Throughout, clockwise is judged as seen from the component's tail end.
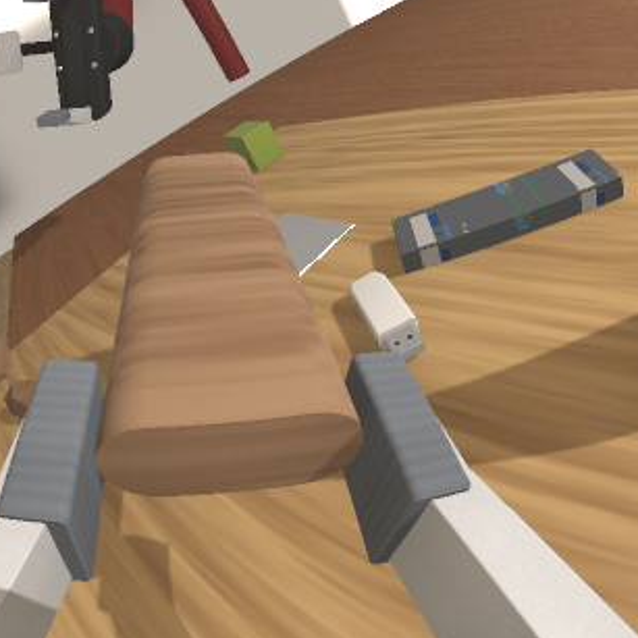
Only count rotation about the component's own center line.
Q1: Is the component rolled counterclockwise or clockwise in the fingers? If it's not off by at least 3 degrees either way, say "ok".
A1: Counterclockwise
